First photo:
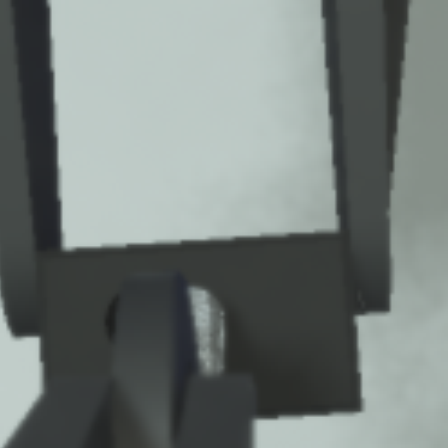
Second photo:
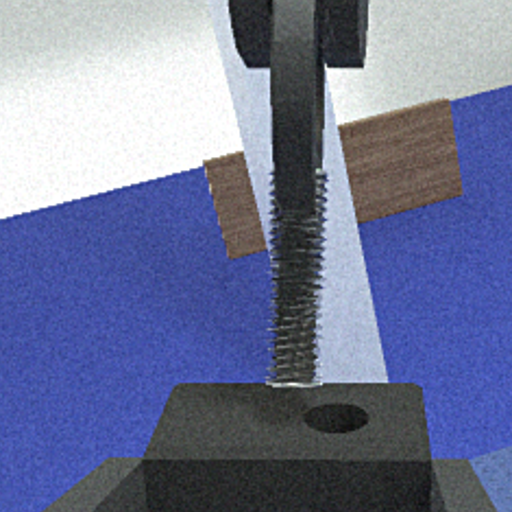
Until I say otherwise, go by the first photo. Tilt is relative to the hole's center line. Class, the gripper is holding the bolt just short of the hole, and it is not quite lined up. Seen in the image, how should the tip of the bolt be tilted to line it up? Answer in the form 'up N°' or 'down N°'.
down 22°

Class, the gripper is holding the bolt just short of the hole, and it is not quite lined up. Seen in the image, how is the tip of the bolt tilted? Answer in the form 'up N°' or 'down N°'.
up 22°

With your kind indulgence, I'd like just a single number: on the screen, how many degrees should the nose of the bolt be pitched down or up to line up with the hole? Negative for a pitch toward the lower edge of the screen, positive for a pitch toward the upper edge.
-22°

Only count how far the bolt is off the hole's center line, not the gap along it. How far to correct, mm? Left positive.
4 mm

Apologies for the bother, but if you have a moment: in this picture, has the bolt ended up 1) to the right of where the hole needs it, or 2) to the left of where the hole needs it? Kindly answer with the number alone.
1
